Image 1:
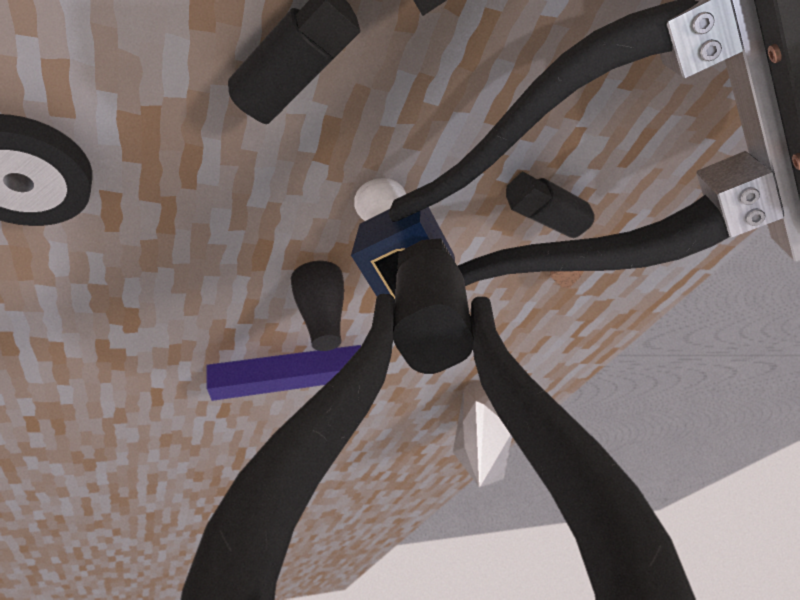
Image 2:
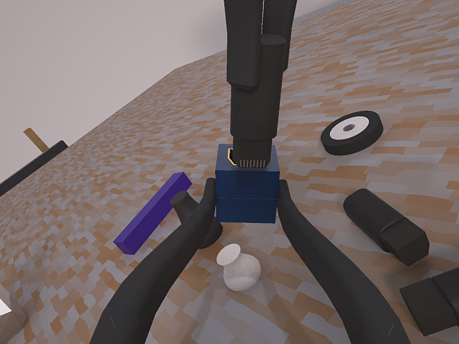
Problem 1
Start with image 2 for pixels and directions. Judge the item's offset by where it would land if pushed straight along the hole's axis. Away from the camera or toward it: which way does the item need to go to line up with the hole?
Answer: away
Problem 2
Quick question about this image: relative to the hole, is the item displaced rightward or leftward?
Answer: It's displaced rightward.
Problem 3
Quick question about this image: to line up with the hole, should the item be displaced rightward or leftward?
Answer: It should be displaced leftward.
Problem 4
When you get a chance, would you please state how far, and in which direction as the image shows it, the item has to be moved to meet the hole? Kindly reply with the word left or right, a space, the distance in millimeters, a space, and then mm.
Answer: left 2 mm
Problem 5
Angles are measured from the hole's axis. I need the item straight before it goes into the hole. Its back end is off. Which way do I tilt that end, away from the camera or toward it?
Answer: Away from the camera.
